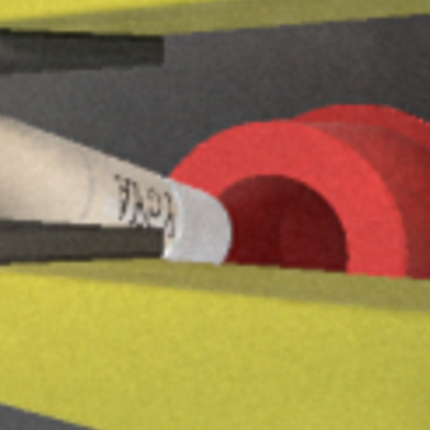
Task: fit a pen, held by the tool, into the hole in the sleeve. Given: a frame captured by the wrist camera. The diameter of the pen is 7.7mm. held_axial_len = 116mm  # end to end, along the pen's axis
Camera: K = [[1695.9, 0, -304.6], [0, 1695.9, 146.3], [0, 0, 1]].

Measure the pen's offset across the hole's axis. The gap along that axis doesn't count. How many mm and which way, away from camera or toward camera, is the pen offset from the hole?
1 mm toward the camera.

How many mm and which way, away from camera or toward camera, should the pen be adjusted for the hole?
1 mm away from the camera.

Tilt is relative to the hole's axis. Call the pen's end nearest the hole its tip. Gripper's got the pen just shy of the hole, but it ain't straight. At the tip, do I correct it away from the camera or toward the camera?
Toward

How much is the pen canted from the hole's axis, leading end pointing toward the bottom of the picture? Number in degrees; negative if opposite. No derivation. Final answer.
9

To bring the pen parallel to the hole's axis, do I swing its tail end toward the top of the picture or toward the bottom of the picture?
Down

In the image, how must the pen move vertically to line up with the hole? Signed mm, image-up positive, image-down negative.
-2 mm

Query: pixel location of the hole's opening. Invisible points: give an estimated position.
(269, 252)

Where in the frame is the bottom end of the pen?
(189, 236)

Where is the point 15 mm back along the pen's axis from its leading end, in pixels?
(113, 211)

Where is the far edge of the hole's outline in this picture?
(196, 260)

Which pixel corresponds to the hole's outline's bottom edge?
(280, 330)

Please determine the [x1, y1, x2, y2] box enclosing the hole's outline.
[195, 174, 348, 329]

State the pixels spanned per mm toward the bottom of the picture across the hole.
10.9

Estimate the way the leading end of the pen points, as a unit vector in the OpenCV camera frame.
[0.61, 0.17, 0.77]

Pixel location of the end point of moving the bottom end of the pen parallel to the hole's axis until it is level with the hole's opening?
(280, 227)

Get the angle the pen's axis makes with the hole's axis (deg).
10
